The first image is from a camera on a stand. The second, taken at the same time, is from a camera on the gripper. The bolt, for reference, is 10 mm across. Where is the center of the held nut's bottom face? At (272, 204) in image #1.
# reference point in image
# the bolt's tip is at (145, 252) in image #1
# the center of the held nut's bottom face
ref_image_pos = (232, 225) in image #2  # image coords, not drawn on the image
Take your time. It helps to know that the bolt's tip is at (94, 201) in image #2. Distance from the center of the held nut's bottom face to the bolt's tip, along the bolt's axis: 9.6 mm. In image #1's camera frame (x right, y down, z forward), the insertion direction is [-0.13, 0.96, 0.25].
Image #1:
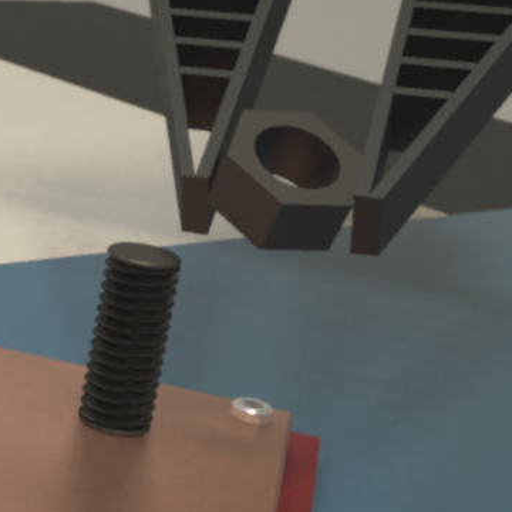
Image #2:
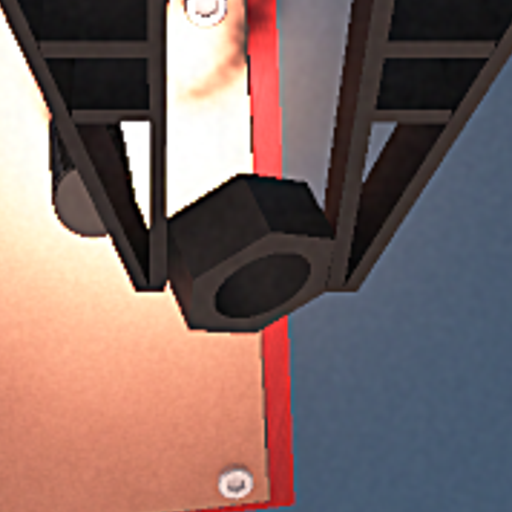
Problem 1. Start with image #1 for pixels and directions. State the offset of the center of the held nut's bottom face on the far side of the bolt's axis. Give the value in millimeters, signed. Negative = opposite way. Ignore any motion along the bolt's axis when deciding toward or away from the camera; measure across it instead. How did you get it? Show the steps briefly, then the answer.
Image #1: leading end at (272, 204), bolt at (145, 252)
Image #2: leading end at (232, 225), bolt at (94, 201)
Let g be the gap along the axis, d the offset away from image #1's camera, and s the offset to the right in image #1
s ≈ 14.5 mm
In image #1 it looks 8.9 mm out along the axis: 0.97 g + 0.26 d - 0.01 s = 8.9
In image #2 it looks 4.5 mm out along the axis: 0.4 g - 0.92 d - 0.03 s = 4.5
Solving: g = 9.6 mm, d = -1.2 mm
Final answer: -1.2

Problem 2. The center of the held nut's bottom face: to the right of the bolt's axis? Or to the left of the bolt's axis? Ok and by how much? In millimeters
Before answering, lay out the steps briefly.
Leading end at (272, 204), bolt at (145, 252)
Gap along the axis ≈ 9.6 mm
Pushed straight on, it lands at (258, 276)
Its miss has a component of 116.0 px right
Scale that way ≈ 7.99 px/mm
Offset = 116.0 / 7.99 = 14.5 mm
Final answer: right, 14.5 mm

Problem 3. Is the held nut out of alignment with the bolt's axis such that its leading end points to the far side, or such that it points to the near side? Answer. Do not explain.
far side

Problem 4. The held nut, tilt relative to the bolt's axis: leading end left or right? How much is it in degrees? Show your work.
Leading end at (272, 204)
10 mm back along its center line: (301, 148)
If it were straight, that would be at (288, 127)
The difference has a component of 15.8 px right
At about 8.39 px/mm, that's 15.8 / 8.39 = 1.9 mm
Its back end leans asin(1.9 / 10) = 11° that way, so its leading end points left
Final answer: left, 11°
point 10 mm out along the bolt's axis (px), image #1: (158, 178)
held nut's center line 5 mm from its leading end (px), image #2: (250, 260)
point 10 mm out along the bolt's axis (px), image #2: (99, 238)
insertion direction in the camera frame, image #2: [-0.10, -0.44, 0.90]
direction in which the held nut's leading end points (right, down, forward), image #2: [-0.33, -0.76, 0.56]
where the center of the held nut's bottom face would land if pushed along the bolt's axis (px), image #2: (220, 190)
